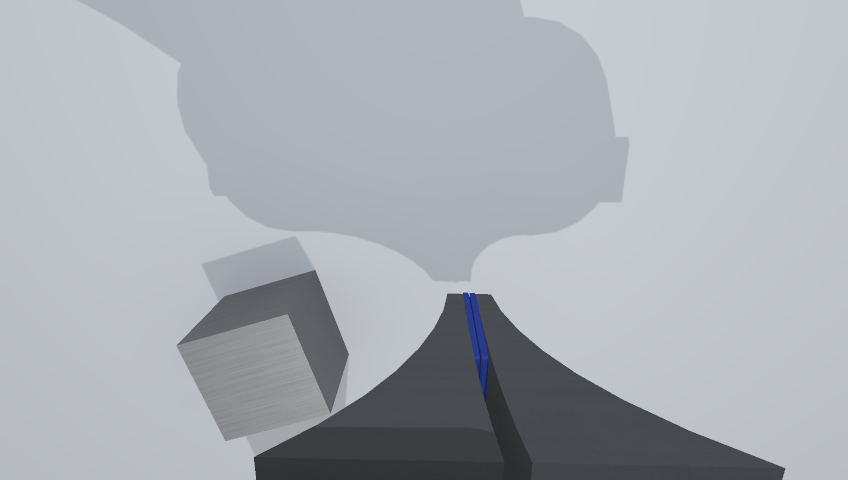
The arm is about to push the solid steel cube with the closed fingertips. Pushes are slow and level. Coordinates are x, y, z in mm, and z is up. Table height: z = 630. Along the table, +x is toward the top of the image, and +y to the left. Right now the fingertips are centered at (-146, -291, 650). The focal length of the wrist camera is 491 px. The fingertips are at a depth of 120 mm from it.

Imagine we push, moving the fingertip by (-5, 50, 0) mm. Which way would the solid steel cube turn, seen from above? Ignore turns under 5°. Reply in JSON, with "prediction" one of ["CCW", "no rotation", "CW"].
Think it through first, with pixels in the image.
The push goes from (467, 316) to (266, 334).
In the image, it goes mostly left.
The center of mass is at (273, 350). Projected to the push's height, it's at (265, 362).
The push's line passes above the center of mass.
Pushing left, above the center of mass, turns it counterclockwise.
Answer: {"prediction": "CCW"}
